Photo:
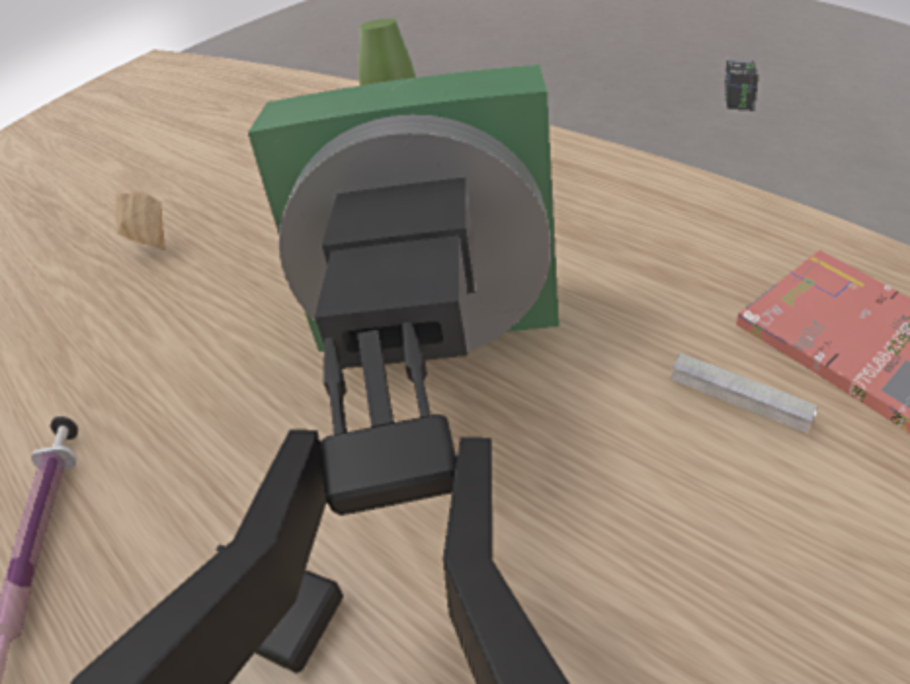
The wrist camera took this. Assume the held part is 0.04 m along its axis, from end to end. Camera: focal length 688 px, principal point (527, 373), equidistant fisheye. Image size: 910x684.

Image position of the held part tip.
(369, 338)
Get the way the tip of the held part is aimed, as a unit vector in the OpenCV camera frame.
[-0.25, -0.78, 0.57]
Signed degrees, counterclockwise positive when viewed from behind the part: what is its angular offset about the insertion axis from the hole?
-3
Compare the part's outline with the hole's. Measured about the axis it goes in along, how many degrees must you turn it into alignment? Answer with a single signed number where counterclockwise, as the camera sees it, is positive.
+3 degrees
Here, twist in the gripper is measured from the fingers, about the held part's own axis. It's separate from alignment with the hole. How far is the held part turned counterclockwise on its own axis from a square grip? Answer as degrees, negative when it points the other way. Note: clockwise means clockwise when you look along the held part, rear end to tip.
0
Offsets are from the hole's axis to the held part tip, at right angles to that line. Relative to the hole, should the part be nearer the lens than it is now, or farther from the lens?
Farther
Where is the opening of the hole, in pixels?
(392, 337)
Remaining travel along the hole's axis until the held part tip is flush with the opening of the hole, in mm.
3 mm
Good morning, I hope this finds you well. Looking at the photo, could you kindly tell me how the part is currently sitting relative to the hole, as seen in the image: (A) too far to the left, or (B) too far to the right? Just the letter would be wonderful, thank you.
A
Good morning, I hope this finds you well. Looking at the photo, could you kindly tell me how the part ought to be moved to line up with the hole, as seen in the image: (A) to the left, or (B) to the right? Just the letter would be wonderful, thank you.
B
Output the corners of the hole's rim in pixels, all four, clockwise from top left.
(340, 331), (440, 320), (444, 342), (347, 353)
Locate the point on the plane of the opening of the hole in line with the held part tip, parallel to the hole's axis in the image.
(371, 328)
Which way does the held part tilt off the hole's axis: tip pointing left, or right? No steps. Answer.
left
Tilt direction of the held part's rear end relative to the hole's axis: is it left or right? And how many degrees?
right, 12 degrees
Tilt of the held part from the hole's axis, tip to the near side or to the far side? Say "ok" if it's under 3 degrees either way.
near side
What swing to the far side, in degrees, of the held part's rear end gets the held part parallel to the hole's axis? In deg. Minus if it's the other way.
-7
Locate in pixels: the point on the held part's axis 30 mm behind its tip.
(387, 453)
